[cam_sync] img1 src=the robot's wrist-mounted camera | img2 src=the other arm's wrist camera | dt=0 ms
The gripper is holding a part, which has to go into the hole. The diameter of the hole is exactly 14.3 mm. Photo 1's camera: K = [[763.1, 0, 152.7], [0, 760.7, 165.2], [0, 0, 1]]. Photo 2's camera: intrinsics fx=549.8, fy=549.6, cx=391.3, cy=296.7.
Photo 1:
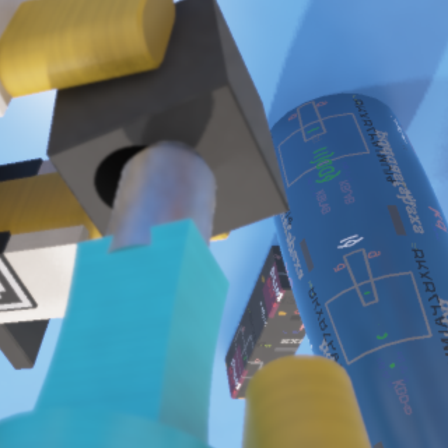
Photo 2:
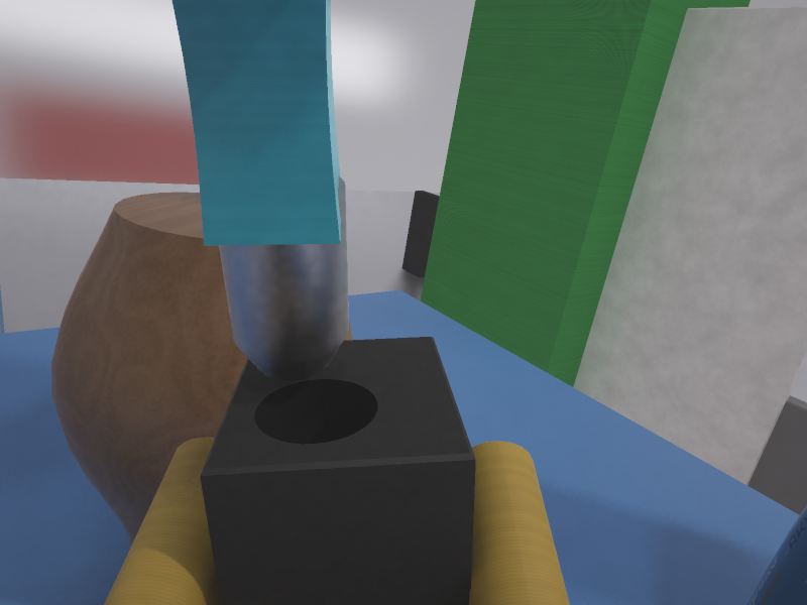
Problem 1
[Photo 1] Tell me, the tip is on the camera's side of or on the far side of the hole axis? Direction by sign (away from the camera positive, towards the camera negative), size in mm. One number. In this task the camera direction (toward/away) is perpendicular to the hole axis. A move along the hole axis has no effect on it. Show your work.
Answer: Photo 1: tip at (172,165), hole at (139,181)
Photo 2: tip at (294,356), hole at (316,408)
Let g be the gap along the axis, d the offset away from photo 1's camera, and s the offset to the right in photo 1
s ≈ 5.3 mm
In photo 1 it looks -2.5 mm out along the axis: 0.61 g + 0.79 d - 0.03 s = -2.5
In photo 2 it looks 6.7 mm out along the axis: 0.86 g - 0.25 d + 0.44 s = 6.7
Solving: g = 3.4 mm, d = -5.6 mm
Answer: -5.6
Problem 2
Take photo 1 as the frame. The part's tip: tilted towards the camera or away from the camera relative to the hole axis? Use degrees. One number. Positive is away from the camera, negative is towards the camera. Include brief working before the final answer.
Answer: Tip at (172,165)
30 mm back along its center line: (140,329)
If it were straight, that would be at (182,314)
The difference has a component of 16.9 px away from the camera
At about 5.66 px/mm, that's 16.9 / 5.66 = 3.0 mm
Its rear end leans asin(3.0 / 30) = 6° that way, so its tip points towards the camera
Answer: -6
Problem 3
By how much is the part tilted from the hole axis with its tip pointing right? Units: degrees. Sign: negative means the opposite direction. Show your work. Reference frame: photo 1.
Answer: Tip at (172,165)
30 mm back along its center line: (140,329)
If it were straight, that would be at (182,314)
The difference has a component of 41.7 px left
At about 8.32 px/mm, that's 41.7 / 8.32 = 5.0 mm
Its rear end leans asin(5.0 / 30) = 10° that way, so its tip points right
Answer: 10
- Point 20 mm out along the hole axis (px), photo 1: (139,270)
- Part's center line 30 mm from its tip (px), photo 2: (272,112)
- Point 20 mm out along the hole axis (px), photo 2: (304,241)
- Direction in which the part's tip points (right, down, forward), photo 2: [-0.02, 0.86, 0.51]
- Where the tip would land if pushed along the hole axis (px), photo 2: (296,380)
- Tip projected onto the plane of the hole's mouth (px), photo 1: (171,151)
